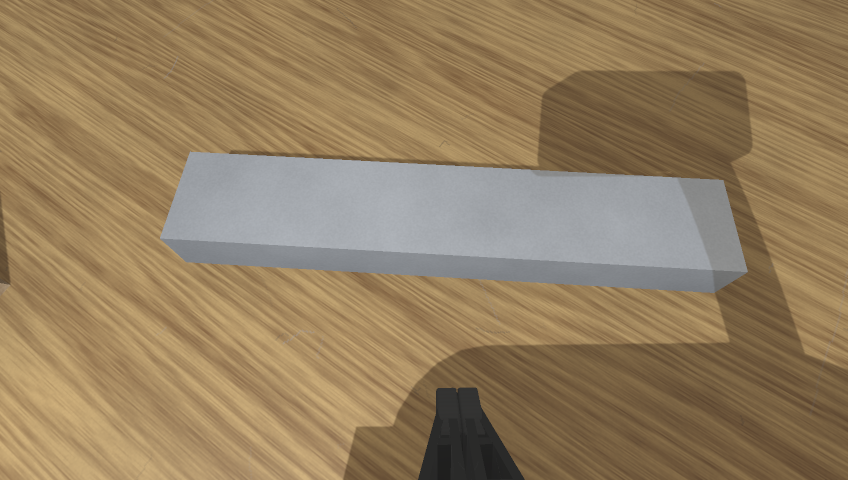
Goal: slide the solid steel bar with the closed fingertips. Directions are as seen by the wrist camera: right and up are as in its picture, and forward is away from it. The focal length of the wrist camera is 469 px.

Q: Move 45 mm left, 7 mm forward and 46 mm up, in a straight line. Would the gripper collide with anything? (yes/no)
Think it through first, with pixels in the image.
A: Path of the gripper's tip: (456, 406) to (300, 240)
Height above the table: 14 mm to 28 mm
Nothing is in the way.
Answer: no
